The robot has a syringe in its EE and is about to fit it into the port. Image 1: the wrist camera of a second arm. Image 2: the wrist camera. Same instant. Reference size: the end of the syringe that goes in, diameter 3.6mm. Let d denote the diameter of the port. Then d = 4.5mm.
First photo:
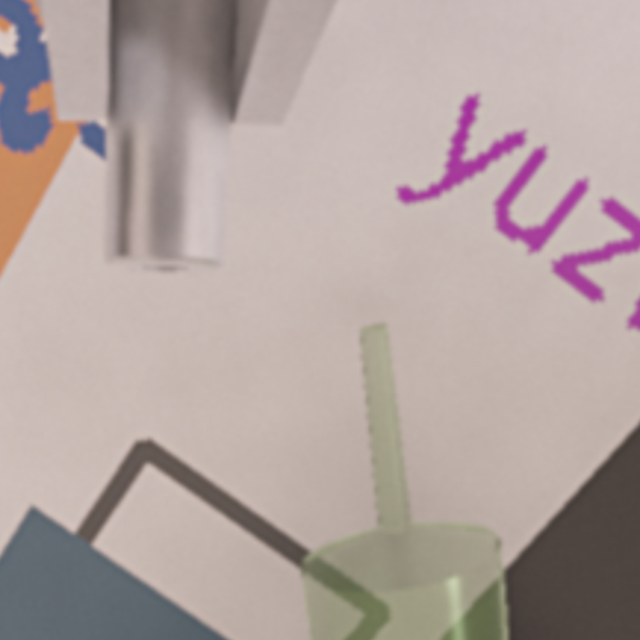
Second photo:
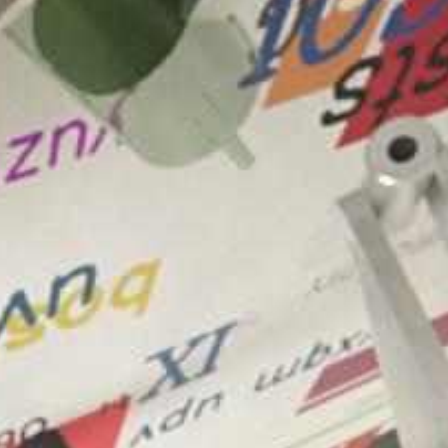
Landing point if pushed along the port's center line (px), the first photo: [376, 286]
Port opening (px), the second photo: [402, 149]
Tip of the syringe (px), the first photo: [373, 327]
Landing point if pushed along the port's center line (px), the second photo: [248, 171]
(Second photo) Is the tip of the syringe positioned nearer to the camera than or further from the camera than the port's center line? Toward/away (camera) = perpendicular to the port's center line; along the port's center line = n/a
Nearer
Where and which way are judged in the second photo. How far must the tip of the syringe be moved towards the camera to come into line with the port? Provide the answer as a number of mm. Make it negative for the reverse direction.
-2
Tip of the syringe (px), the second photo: [247, 162]
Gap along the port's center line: 4 mm
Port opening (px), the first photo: [163, 268]
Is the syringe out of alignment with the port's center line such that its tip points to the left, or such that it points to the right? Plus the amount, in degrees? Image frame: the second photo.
Right, 17.3°
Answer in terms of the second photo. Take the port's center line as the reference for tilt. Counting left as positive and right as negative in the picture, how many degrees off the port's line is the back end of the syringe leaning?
17.3°
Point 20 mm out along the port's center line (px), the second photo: [419, 90]
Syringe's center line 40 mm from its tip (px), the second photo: [139, 39]
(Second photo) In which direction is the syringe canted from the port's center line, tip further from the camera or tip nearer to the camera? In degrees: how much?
Nearer, 2.4°
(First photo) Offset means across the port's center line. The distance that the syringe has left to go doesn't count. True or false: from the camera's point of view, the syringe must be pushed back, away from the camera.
False
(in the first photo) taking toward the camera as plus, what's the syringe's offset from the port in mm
-13 mm
